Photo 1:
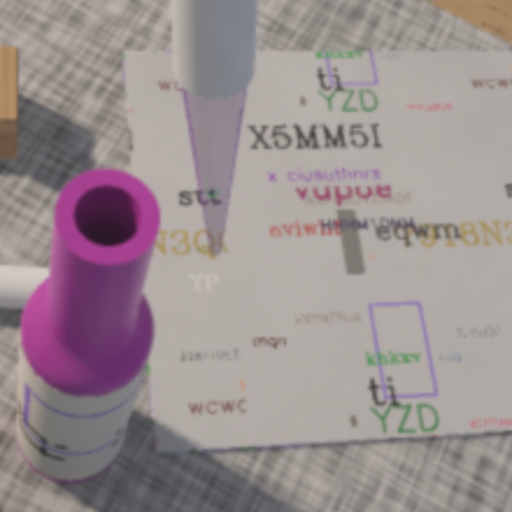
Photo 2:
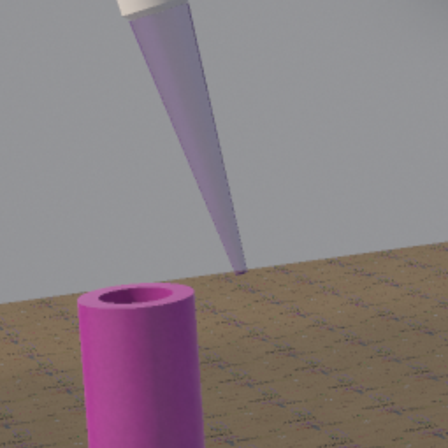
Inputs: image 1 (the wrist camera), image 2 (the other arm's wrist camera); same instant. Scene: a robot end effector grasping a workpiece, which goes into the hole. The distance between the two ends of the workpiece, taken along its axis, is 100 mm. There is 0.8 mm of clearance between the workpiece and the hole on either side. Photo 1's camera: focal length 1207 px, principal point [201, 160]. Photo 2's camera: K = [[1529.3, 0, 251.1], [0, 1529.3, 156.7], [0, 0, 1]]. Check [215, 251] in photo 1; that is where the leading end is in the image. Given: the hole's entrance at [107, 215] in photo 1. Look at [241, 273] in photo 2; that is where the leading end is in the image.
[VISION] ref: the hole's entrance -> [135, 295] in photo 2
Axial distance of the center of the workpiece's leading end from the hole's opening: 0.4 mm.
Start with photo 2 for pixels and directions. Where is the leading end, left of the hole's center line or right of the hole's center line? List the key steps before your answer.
Leading end at [241, 273], hole at [135, 295]
Gap along the axis ≈ 0.4 mm
Pushed straight in, it lands at [241, 275]
Its miss has a component of 106.9 px right
Scale that way ≈ 6.88 px/mm
Offset = 106.9 / 6.88 = 15.5 mm
=> Right
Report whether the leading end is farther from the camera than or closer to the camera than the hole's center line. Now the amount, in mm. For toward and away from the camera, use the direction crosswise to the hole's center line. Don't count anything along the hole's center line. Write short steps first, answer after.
Photo 2: leading end at [241, 273], hole at [135, 295]
Photo 1: leading end at [215, 251], hole at [107, 215]
Let g be the gap along the axis, d the offset away from photo 2's camera, and s the offset to the right in photo 2
s ≈ 15.5 mm
In photo 2 it looks 2.0 mm out along the axis: 0.98 g + 0.21 d - 0.01 s = 2.0
In photo 1 it looks 17.4 mm across the axis (right is positive): 0.63 d + 0.78 s = 17.4
Solving: g = 0.4 mm, d = 8.4 mm
=> Farther, 8.4 mm
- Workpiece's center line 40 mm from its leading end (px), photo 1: [214, 76]
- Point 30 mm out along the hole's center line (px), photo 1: [124, 119]
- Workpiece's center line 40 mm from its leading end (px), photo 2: [159, 14]
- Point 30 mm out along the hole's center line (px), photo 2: [120, 85]
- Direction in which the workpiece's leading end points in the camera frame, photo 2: [0.30, 0.95, 0.11]
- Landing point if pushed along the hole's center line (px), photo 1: [214, 252]
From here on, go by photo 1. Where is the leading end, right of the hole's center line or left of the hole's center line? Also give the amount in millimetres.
Right, 17.7 mm
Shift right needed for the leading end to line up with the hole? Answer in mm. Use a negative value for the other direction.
-17.7
